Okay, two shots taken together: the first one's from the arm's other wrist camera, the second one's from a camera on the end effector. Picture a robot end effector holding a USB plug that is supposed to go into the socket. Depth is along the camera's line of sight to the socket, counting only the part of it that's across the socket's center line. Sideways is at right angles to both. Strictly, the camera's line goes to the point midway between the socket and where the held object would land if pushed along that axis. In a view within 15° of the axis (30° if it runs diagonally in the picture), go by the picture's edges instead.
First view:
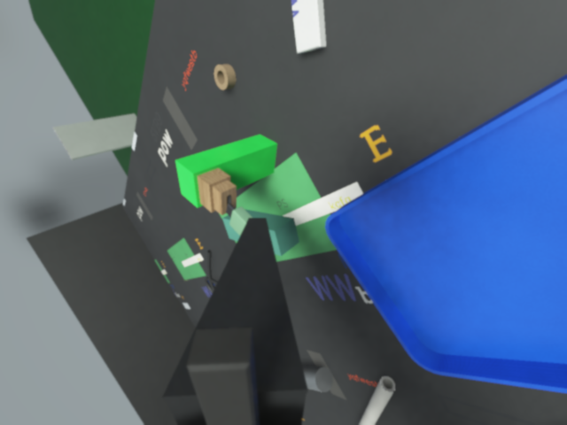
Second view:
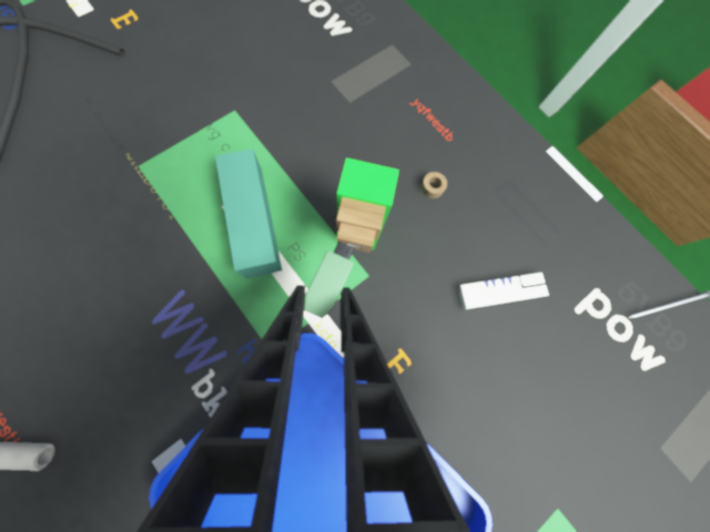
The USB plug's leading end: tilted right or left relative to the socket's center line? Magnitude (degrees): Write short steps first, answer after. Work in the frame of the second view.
Leading end at (346, 245)
30 mm back along its center line: (318, 303)
If it were straight, that would be at (331, 307)
The difference has a component of 13.7 px left
At about 2.24 px/mm, that's 13.7 / 2.24 = 6.1 mm
Its back end leans asin(6.1 / 30) = 12° that way, so its leading end points right
Answer: 12° right

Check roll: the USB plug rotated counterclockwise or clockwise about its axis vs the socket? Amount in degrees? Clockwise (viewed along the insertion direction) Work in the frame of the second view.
3° clockwise

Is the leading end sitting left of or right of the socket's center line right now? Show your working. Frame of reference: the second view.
Leading end at (346, 245), socket at (354, 245)
Gap along the axis ≈ 0.9 mm
Pushed straight in, it lands at (346, 243)
Its miss has a component of 7.8 px left
Scale that way ≈ 2.11 px/mm
Offset = 7.8 / 2.11 = 3.7 mm
Answer: left
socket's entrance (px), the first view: (229, 201)
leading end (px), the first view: (227, 207)
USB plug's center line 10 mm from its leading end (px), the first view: (238, 218)
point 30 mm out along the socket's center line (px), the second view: (340, 307)
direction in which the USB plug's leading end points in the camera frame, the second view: [0.41, -0.88, 0.24]
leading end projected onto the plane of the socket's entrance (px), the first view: (226, 206)
